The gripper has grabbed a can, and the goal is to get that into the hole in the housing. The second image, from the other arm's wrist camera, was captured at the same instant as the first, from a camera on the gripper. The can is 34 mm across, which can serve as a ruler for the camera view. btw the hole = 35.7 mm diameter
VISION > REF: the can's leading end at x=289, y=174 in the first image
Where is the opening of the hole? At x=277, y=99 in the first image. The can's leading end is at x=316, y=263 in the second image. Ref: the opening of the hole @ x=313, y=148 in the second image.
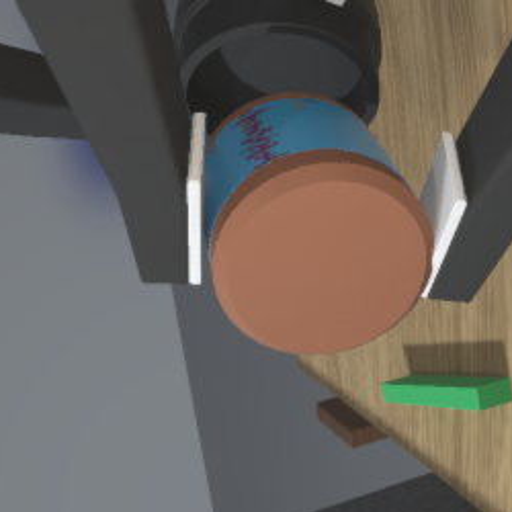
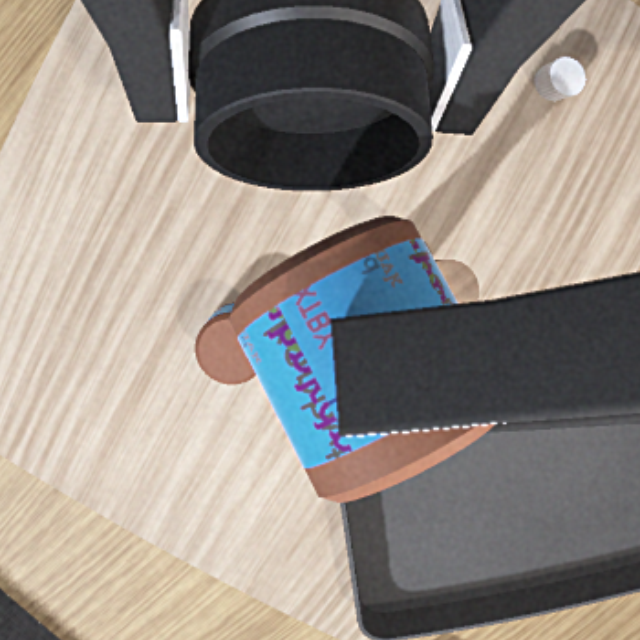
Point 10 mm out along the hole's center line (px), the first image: x=277, y=135
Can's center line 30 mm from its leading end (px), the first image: x=321, y=253
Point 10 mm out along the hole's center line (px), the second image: x=314, y=204
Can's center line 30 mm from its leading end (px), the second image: x=402, y=427
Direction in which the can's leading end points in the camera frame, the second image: [-0.45, -0.88, 0.15]
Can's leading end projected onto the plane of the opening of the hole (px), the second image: x=314, y=154
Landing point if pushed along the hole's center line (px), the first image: x=288, y=100

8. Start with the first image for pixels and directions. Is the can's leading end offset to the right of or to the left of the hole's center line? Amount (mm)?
Right, 2 mm

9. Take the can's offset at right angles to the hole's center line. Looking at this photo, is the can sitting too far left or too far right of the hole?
It's sitting too far right.

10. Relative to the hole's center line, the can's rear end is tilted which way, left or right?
Right

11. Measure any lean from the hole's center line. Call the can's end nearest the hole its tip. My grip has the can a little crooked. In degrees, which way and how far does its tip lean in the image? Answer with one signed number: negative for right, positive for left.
9°

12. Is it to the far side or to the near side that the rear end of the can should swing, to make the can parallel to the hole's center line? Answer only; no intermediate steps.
Far side

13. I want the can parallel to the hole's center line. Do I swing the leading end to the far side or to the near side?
Near side
